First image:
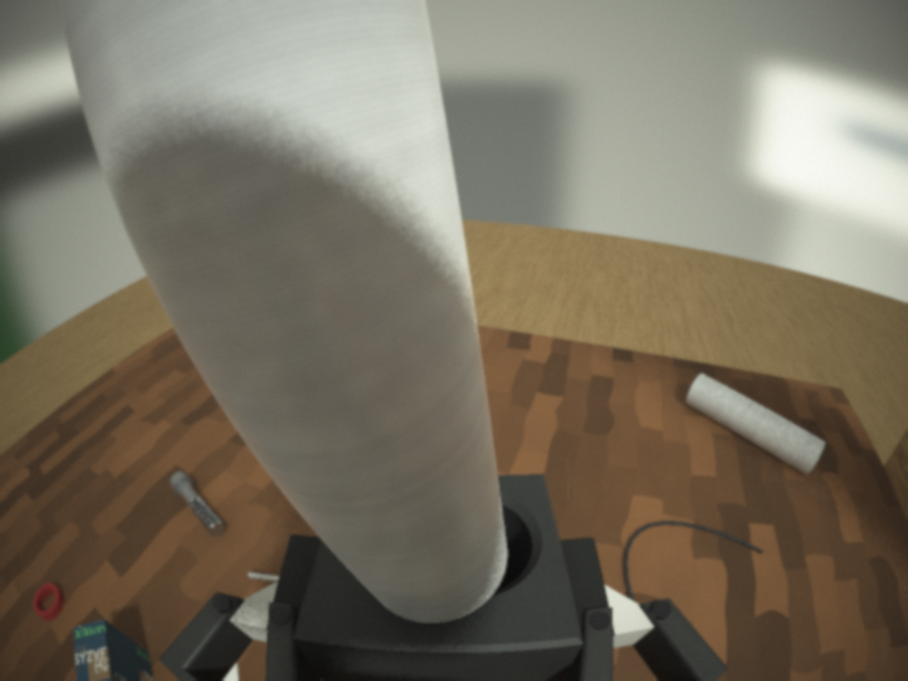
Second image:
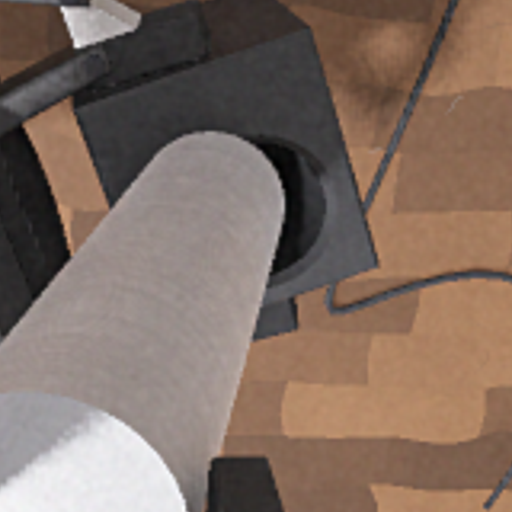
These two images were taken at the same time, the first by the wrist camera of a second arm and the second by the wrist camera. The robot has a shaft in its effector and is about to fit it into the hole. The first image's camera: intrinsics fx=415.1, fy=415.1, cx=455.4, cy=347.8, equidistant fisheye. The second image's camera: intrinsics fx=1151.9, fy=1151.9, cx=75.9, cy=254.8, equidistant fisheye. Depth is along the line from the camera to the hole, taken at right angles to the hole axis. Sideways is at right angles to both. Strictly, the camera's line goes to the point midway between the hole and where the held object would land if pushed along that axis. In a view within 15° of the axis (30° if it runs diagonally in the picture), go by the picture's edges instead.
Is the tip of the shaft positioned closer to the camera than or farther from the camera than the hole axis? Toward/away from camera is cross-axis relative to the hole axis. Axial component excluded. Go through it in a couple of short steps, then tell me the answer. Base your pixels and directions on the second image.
The second image: tip at [211, 203], hole at [257, 214]
The first image: tip at [434, 555], hole at [467, 536]
Let g be the gap along the axis, d the offset away from the second image's camera, and s the offset to the right in the second image
s ≈ -8.0 mm
In the second image it looks -6.2 mm out along the axis: 0.37 g + 0.93 d + 0.04 s = -6.2
In the first image it looks -4.3 mm out along the axis: 0.63 g + 0.1 d + 0.77 s = -4.3
Solving: g = 4.2 mm, d = -8.0 mm
Answer: Closer
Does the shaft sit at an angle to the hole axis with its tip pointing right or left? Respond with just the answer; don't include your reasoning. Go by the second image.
Right
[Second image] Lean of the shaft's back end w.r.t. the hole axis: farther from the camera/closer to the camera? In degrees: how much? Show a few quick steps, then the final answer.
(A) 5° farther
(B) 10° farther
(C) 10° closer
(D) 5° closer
Tip at [211, 203]
50 mm back along its center line: [172, 280]
If it were straight, that would be at [249, 301]
The difference has a component of 46.0 px closer to the camera
At about 5.53 px/mm, that's 46.0 / 5.53 = 8.3 mm
Its back end leans asin(8.3 / 50) = 10° that way, so its tip points farther from the camera
Answer: C
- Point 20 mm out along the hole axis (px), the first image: [468, 473]
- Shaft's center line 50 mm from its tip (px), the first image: [356, 380]
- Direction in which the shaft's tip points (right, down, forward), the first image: [0.15, 0.78, 0.60]
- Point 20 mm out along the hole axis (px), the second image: [274, 248]
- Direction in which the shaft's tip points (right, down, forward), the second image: [0.24, -0.29, 0.93]
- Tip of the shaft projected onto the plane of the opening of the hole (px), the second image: [208, 197]
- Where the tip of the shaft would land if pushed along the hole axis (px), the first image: [434, 566]
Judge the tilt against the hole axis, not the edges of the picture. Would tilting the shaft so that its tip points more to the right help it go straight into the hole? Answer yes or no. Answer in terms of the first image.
no
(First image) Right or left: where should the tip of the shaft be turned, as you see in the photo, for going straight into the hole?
left
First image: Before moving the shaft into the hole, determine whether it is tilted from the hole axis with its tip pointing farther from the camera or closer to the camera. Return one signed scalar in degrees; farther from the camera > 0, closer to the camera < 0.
+13
